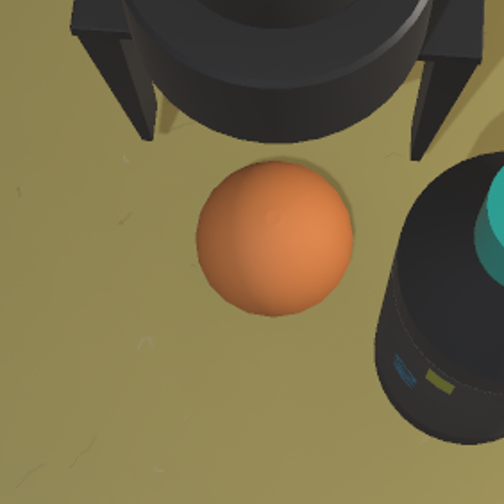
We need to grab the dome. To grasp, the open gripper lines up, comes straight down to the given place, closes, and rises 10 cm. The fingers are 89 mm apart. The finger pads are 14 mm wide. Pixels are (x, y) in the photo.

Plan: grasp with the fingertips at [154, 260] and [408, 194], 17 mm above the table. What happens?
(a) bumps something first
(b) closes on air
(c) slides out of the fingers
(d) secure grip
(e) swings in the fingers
c
